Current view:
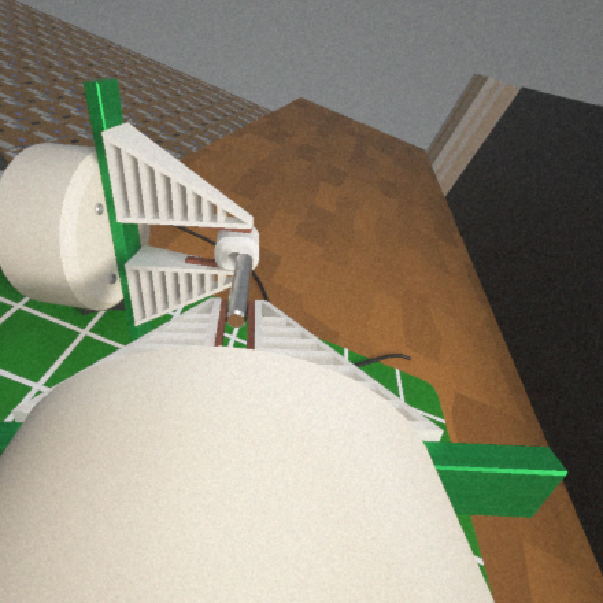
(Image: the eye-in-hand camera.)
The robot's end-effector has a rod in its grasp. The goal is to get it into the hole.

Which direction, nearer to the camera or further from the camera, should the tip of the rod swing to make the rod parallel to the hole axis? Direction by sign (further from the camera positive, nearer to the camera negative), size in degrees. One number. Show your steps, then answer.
If it were straight, the rod would be seen about 29° from end-on
It's seen about 29° from end-on
Its back end leans 29 - 29 = 0°
Answer: 0
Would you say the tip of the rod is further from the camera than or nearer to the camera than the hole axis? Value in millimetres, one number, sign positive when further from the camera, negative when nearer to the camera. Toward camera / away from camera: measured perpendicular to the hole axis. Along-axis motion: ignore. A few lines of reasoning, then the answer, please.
Tip at [244, 259], hole at [235, 259]
Gap along the axis ≈ 5.9 mm
Pushed straight in, it lands at [245, 253]
Its miss has a component of 7.3 px nearer to the camera
Scale that way ≈ 2.09 px/mm
Offset = 7.3 / 2.09 = 3.5 mm
Answer: -3.5
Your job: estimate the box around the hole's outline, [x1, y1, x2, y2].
[226, 251, 243, 266]
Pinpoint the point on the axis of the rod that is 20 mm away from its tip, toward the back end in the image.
[240, 286]
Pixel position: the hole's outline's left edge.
[226, 258]
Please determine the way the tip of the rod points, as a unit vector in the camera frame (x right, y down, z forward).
[0.07, -0.55, 0.83]
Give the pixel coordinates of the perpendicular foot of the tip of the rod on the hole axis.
[234, 266]
